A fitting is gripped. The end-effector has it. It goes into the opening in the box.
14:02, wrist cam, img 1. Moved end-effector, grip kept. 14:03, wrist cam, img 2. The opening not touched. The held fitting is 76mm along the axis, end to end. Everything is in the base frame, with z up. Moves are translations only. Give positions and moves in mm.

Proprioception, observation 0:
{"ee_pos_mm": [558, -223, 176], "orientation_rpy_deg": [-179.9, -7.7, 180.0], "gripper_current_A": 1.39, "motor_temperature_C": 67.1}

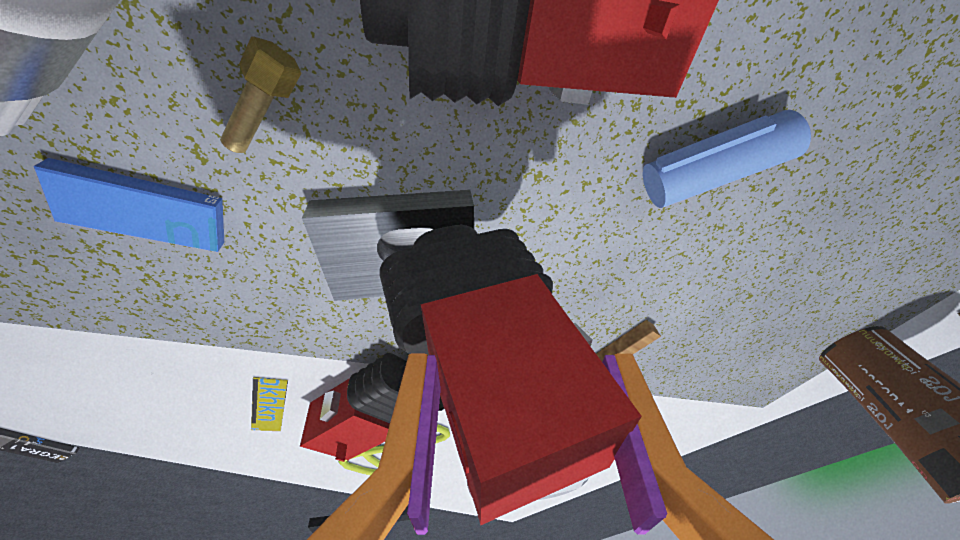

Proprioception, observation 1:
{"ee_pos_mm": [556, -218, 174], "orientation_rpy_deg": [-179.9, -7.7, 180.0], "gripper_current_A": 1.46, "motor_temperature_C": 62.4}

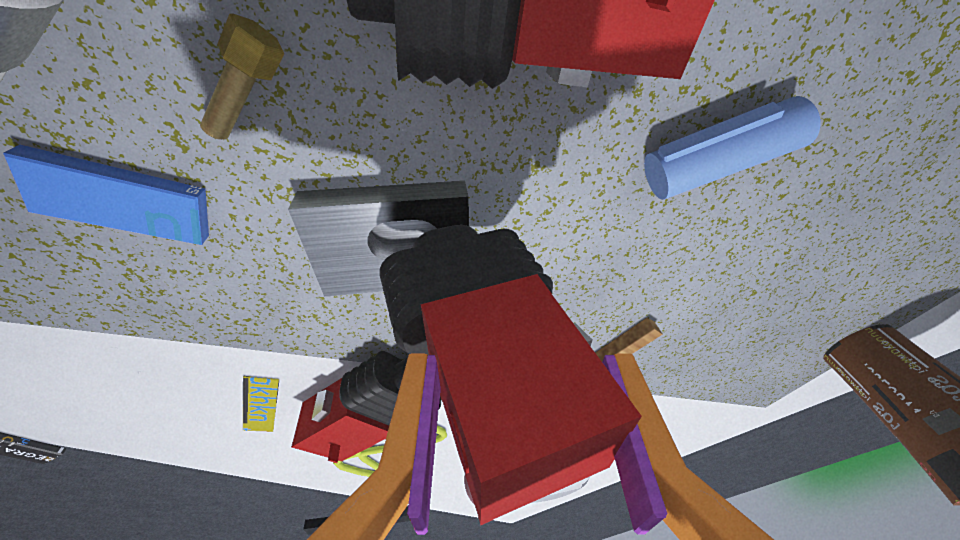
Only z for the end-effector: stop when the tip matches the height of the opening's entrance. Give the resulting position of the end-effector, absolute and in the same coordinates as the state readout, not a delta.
[556, -218, 171]

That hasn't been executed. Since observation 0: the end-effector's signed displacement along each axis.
[-2, 5, -2]
